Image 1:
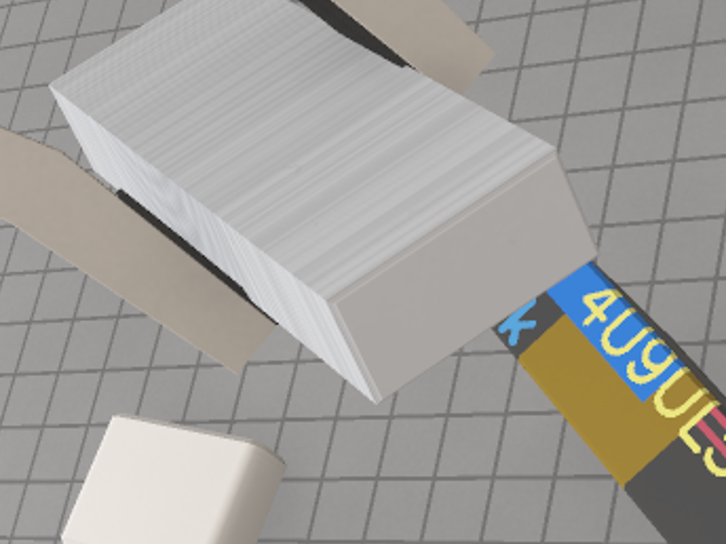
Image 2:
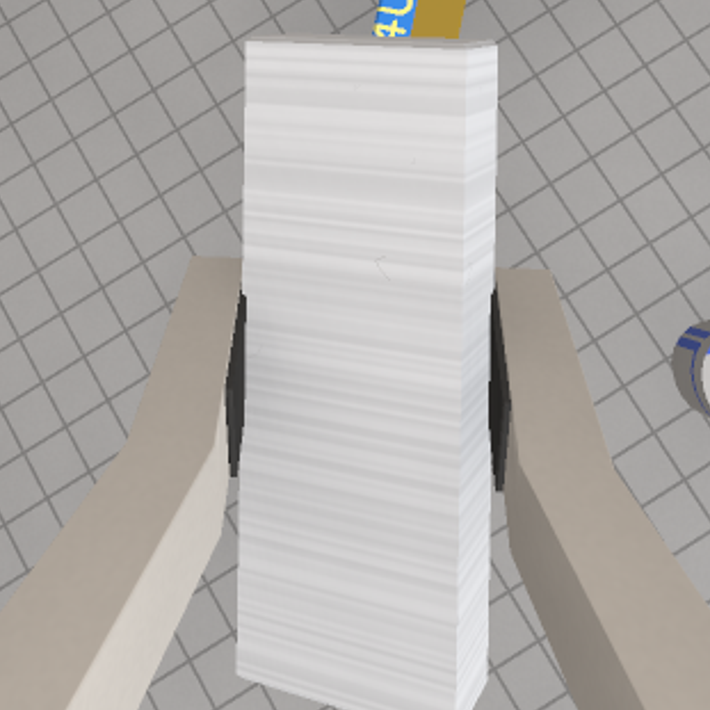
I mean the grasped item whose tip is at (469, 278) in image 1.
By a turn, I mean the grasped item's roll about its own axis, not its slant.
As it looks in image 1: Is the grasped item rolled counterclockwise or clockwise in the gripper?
clockwise
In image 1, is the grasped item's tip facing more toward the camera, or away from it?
toward
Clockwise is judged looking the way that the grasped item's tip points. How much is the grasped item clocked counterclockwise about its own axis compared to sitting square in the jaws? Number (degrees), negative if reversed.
20.9
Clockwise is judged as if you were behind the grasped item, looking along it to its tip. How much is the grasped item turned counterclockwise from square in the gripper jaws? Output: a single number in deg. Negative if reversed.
20.9
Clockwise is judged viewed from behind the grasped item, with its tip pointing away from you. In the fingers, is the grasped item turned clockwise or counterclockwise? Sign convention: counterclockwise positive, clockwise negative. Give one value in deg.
20.9
